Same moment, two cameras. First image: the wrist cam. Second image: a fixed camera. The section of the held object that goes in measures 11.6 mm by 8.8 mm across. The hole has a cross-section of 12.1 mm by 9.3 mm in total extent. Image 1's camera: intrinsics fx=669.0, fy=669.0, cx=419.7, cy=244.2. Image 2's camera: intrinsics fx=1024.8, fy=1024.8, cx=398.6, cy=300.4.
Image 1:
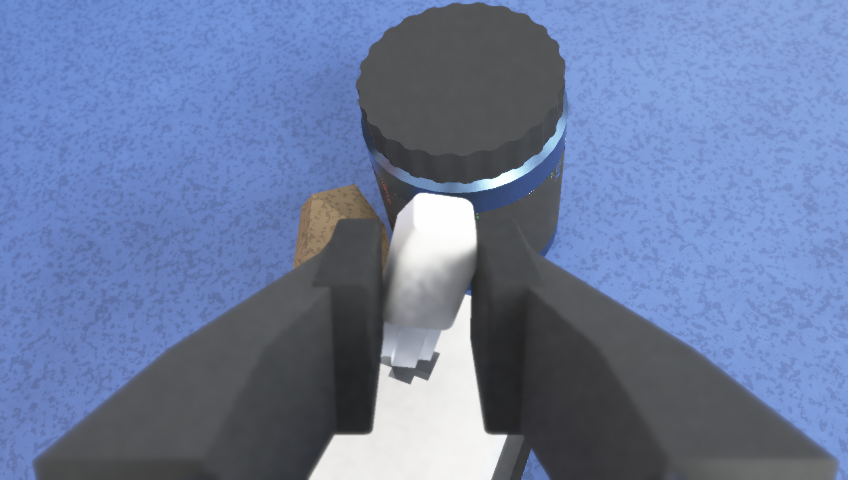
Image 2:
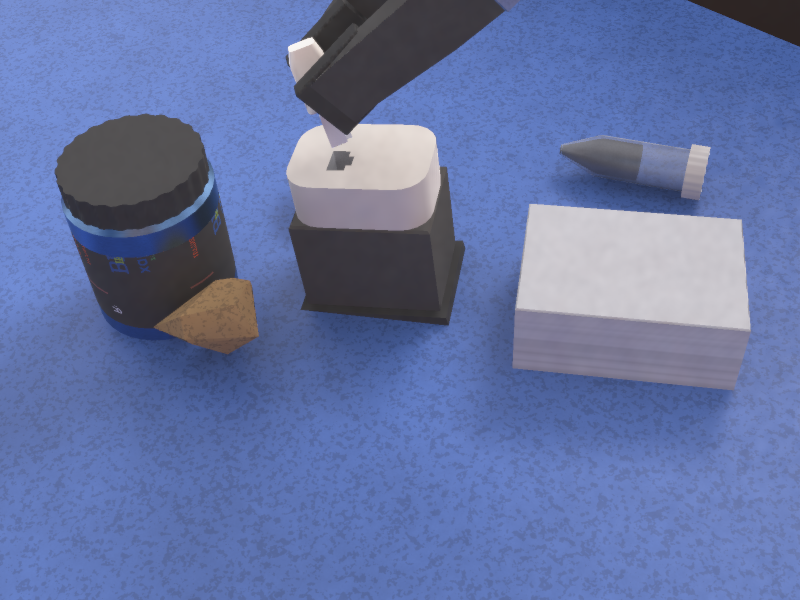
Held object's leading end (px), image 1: (403, 345)
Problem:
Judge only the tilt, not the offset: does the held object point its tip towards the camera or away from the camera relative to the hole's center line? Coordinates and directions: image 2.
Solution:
Towards
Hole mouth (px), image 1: (409, 358)
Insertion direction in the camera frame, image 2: [0.12, 0.70, 0.71]
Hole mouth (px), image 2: (338, 160)
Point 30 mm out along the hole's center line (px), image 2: (325, 96)
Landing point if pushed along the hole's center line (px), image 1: (408, 364)
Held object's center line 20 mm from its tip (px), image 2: (319, 92)
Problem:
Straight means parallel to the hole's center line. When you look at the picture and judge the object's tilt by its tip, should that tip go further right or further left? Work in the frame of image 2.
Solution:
The tip should go further left.
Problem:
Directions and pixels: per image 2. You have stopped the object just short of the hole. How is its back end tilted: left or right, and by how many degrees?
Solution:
Left, 10°
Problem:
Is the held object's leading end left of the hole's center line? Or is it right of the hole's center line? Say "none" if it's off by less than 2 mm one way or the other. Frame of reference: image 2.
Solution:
none
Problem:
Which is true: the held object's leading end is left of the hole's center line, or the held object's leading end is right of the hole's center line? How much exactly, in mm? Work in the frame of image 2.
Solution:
1.5 mm right
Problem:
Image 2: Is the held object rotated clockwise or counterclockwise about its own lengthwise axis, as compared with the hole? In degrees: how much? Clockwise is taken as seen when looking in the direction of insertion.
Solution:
24 deg counterclockwise
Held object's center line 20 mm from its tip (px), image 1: (421, 285)
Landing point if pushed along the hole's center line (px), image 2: (342, 160)
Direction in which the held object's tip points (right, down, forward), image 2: [0.32, 0.82, 0.47]
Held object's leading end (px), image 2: (338, 140)
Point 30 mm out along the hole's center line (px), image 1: (391, 290)
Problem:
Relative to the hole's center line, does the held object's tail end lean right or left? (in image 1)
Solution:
Right
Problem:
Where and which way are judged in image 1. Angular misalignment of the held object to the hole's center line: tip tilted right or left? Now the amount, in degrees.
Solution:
19 deg left
